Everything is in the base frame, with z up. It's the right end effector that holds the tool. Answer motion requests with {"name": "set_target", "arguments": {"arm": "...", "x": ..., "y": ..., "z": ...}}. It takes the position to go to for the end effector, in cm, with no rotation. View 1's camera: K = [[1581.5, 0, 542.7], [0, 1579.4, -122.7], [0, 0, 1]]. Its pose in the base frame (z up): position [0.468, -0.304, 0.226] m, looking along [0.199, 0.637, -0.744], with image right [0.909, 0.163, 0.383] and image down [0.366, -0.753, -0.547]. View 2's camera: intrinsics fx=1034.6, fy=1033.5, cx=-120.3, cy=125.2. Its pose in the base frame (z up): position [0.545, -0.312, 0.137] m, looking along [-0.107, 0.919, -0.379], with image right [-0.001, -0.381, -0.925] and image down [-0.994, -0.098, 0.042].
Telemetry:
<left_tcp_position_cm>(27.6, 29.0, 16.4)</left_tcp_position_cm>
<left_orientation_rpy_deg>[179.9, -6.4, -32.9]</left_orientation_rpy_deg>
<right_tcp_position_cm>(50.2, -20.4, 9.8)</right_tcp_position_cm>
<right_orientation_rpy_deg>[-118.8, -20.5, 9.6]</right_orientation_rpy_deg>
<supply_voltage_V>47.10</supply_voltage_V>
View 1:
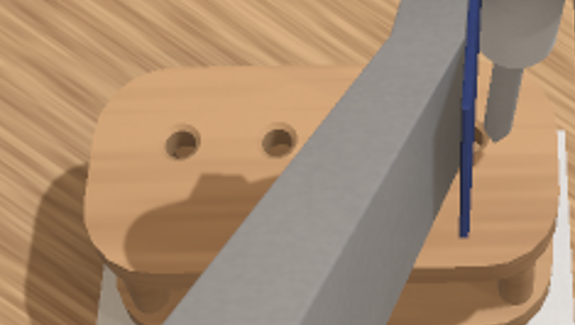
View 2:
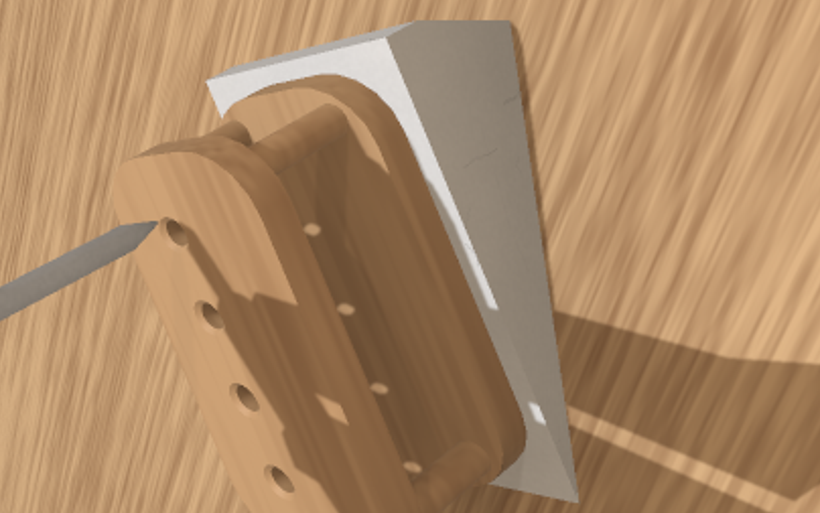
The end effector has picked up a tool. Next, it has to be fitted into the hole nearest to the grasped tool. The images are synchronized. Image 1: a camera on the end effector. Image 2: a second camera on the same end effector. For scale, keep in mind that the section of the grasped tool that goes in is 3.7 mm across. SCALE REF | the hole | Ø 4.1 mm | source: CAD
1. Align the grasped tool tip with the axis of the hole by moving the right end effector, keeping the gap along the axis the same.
{"name": "set_target", "arguments": {"arm": "right", "x": 49.8, "y": -20.2, "z": 9.7}}

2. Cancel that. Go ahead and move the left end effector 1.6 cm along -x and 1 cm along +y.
{"name": "set_target", "arguments": {"arm": "left", "x": 26.0, "y": 30.0, "z": 16.4}}

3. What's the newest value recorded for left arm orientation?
[179.9, -6.4, -32.9]
